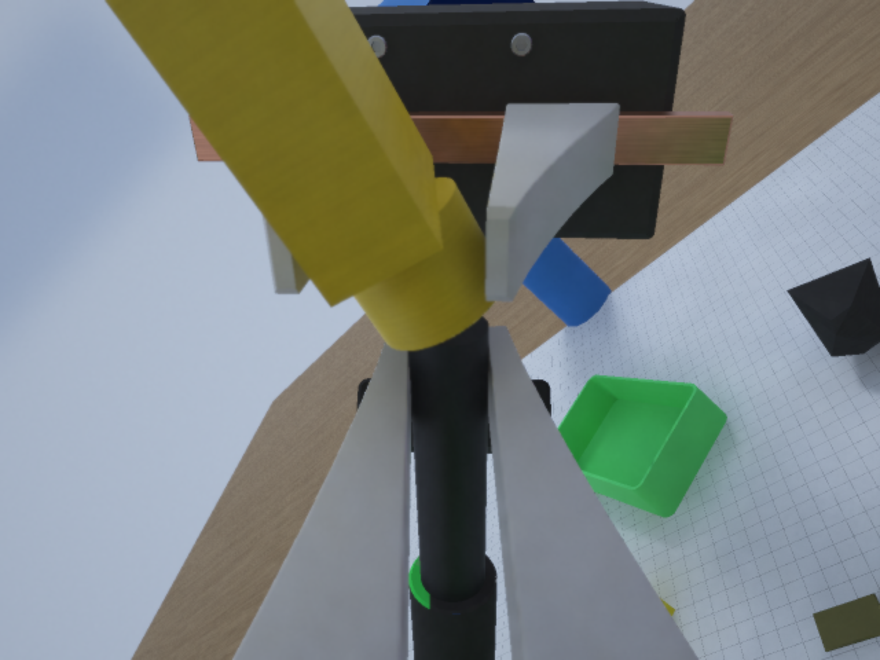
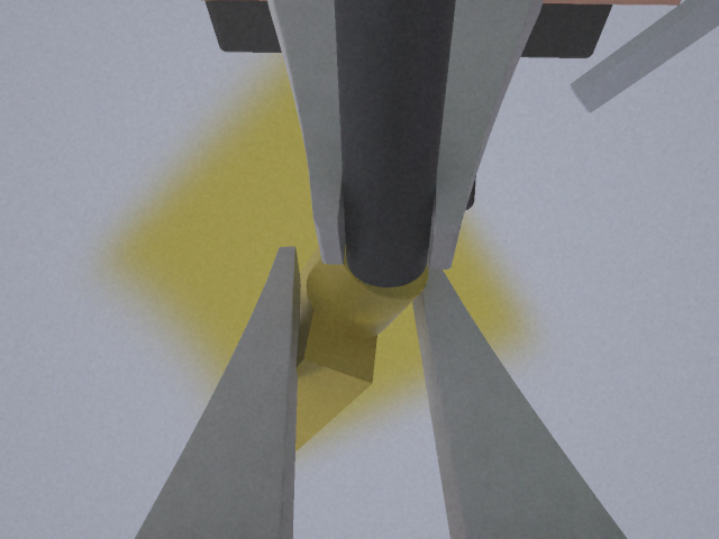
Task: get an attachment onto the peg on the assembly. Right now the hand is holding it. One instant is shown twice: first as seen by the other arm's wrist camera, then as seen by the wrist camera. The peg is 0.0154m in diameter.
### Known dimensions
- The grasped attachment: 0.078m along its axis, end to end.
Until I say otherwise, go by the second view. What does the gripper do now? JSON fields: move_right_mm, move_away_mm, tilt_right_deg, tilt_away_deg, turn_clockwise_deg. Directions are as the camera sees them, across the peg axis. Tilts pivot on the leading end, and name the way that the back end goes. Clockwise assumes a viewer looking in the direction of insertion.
{"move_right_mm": 0.5, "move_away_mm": -10.6, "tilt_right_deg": 27, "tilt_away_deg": -4, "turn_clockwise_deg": 0}
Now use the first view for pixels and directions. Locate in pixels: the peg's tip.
(448, 326)
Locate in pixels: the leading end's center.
(443, 305)
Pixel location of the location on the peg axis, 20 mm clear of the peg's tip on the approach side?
(446, 223)
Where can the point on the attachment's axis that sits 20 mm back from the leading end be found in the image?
(380, 204)
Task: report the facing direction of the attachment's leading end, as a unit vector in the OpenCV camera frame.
[0.48, 0.75, 0.46]
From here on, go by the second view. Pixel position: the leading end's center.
(384, 254)
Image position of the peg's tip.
(386, 257)
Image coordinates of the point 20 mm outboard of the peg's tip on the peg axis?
(384, 323)
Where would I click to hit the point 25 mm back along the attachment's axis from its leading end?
(337, 312)
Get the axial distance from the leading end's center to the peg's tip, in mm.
9.6
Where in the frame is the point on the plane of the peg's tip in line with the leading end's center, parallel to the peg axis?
(385, 221)
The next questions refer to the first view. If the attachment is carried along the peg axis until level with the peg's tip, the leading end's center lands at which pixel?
(445, 355)
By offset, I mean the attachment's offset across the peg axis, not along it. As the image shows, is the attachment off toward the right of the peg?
No
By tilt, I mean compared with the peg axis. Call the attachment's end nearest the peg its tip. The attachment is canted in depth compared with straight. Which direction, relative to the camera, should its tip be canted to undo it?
Toward the camera
